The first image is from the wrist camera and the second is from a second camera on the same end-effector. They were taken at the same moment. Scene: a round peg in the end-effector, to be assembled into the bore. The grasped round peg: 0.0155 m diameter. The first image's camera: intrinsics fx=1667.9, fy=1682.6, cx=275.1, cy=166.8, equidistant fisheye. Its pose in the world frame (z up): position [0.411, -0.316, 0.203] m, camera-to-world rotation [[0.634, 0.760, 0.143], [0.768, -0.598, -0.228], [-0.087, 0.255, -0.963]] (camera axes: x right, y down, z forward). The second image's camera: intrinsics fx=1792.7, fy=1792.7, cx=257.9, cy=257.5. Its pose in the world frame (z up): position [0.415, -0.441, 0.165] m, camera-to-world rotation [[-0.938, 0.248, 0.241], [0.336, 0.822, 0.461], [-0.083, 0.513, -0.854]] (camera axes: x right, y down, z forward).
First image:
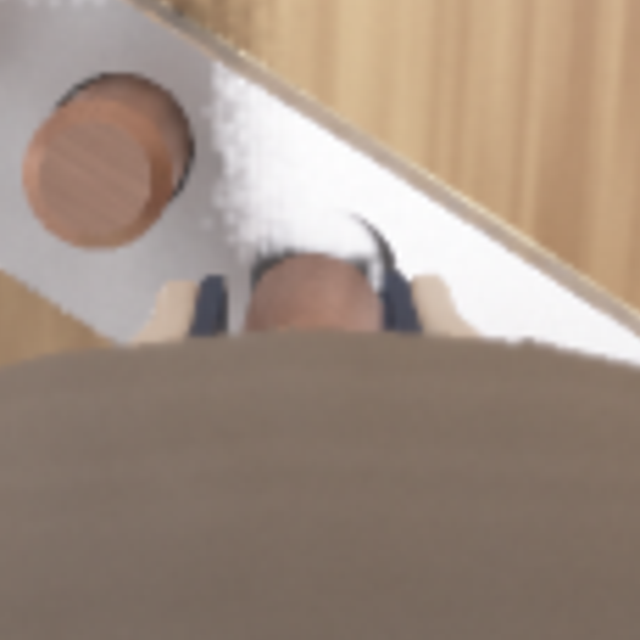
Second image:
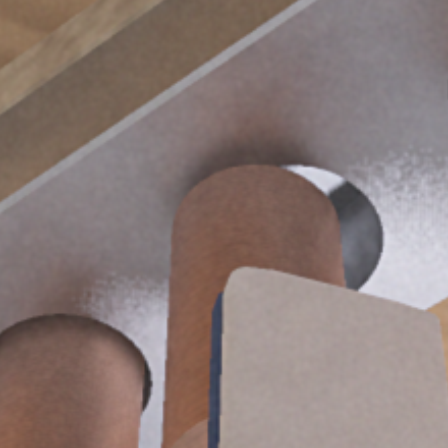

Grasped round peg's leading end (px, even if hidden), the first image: [314, 315]
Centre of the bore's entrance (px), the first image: [325, 281]
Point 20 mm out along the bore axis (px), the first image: [328, 322]
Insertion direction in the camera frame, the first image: [0.01, -0.14, 0.99]
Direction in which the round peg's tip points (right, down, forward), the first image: [0.05, -0.14, 0.99]
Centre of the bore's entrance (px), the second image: [291, 242]
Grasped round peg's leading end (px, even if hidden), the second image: [255, 223]
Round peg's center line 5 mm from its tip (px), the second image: [256, 254]
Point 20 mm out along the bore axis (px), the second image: [294, 383]
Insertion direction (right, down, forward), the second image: [0.00, -0.60, 0.80]
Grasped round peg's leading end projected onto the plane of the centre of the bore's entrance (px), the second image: [255, 221]
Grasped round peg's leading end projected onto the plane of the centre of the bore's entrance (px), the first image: [314, 315]
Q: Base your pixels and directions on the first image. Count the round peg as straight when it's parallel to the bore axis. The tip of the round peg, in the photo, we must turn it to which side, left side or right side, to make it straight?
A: left
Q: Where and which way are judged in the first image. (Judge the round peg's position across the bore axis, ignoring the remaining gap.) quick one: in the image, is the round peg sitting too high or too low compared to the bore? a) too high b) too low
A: b
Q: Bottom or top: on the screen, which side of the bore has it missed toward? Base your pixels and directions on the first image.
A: bottom
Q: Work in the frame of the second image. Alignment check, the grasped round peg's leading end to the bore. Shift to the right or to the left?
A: Right
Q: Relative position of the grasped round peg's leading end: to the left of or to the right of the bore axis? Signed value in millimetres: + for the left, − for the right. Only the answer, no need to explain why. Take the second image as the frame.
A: 3
